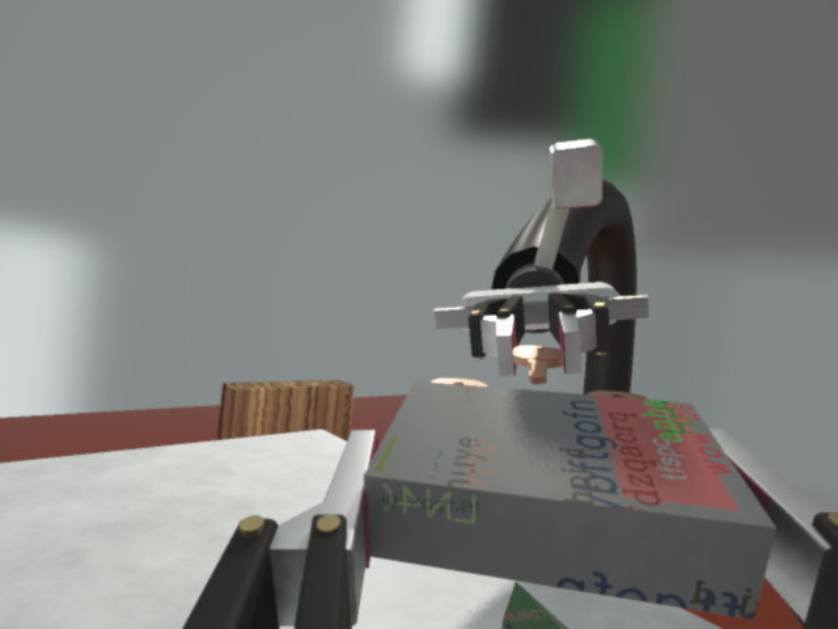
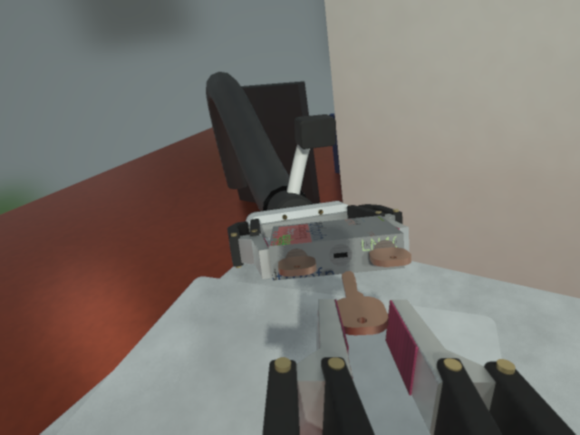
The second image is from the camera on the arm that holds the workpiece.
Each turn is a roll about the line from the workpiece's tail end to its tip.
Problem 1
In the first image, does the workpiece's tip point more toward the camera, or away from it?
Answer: toward
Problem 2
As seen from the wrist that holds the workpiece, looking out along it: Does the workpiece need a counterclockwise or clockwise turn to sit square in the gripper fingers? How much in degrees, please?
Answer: 6.1° clockwise
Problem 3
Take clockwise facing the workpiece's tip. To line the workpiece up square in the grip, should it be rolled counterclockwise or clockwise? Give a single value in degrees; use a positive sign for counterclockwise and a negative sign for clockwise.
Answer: 6.1
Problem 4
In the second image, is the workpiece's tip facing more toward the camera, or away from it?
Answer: away
